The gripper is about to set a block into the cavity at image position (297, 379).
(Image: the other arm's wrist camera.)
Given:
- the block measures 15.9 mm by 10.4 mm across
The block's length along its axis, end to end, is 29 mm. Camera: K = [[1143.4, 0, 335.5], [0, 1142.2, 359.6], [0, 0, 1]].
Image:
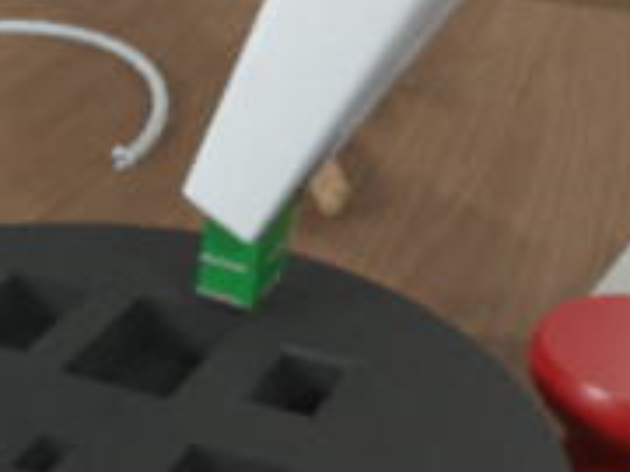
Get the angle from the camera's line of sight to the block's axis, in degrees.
60
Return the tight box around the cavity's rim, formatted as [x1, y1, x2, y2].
[244, 347, 348, 414]
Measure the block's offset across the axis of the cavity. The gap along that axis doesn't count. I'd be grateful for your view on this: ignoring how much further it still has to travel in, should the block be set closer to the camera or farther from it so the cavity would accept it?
closer
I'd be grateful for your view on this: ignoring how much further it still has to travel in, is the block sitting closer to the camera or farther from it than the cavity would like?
farther
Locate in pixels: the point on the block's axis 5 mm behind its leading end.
(244, 258)
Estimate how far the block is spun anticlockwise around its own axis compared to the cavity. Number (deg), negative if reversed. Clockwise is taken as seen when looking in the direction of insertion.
0
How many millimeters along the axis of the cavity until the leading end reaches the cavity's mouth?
4.1 mm
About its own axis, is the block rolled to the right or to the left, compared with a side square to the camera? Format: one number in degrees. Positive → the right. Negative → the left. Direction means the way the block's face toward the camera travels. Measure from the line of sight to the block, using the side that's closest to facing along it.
-19
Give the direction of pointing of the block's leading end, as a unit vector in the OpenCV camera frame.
[-0.16, 0.82, 0.55]
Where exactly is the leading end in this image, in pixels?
(241, 282)
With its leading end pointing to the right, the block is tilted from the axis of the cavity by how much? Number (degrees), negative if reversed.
-5
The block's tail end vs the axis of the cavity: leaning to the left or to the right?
right
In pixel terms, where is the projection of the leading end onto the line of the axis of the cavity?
(299, 358)
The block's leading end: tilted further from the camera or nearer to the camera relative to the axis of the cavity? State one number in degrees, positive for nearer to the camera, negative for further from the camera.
-2
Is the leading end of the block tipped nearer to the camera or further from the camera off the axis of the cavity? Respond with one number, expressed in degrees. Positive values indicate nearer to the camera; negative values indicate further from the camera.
-2
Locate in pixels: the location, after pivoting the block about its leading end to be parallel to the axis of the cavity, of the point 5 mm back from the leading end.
(242, 257)
